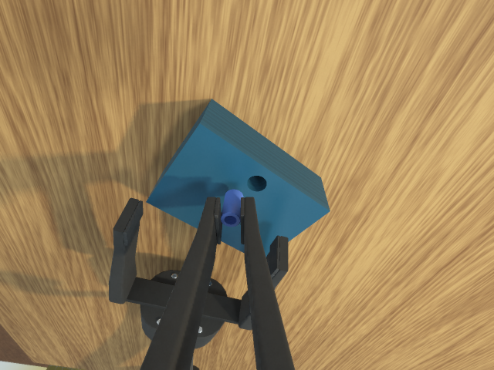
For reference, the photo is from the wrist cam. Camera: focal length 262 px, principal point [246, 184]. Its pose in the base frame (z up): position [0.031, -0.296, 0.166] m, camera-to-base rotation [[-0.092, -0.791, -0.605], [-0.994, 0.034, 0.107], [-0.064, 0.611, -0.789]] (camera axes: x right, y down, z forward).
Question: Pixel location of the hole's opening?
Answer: [256, 183]
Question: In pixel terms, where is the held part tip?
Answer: [234, 196]
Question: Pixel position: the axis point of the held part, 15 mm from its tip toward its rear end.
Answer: [231, 213]
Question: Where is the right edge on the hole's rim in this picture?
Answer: [266, 184]
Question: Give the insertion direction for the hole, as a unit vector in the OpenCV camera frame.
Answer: [0.06, -0.61, 0.79]
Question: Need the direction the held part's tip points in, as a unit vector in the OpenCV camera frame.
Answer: [0.06, -0.61, 0.79]
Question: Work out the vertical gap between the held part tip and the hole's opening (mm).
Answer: 7.7
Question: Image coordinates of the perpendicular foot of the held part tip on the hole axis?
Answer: [256, 191]
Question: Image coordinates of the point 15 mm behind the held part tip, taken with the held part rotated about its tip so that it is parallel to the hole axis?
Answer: [231, 213]
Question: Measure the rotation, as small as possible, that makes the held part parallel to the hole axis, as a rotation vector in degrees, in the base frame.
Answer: [0, 0, 0]
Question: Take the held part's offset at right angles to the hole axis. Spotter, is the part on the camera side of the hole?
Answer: No
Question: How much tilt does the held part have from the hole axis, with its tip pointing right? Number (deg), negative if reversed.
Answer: 0.0
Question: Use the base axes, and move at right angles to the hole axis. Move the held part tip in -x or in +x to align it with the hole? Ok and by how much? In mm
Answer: 3.3 mm +x
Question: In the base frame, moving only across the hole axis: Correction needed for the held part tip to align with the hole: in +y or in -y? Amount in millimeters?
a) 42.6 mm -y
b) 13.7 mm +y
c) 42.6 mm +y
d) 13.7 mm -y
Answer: d
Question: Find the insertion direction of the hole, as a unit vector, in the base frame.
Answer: [0.00, 0.00, -1.00]
